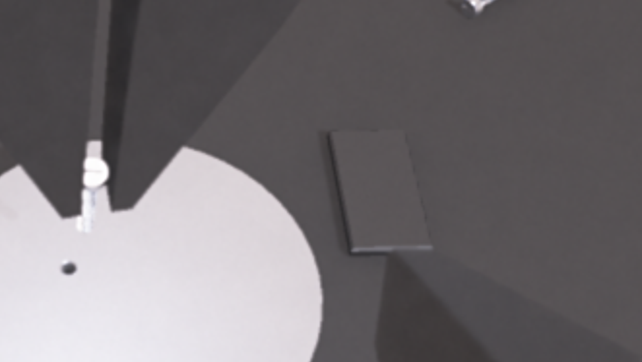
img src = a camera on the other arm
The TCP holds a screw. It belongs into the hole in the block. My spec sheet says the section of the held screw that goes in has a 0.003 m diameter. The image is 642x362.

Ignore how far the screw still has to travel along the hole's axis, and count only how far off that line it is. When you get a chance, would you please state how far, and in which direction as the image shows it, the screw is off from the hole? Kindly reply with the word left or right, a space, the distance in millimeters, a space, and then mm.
right 3.6 mm
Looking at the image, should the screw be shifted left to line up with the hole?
Yes
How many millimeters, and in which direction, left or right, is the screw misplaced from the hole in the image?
3.6 mm, right
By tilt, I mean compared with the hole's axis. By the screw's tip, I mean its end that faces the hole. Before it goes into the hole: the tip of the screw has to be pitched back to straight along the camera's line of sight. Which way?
Toward the lens
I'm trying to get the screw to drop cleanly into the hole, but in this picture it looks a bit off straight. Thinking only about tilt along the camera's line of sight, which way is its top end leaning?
Toward the camera
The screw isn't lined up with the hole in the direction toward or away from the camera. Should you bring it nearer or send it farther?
Farther
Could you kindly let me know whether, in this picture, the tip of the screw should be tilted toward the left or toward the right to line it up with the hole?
The tip should be tilted toward the right.
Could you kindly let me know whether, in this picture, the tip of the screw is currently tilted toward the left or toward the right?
The tip is tilted toward the left.
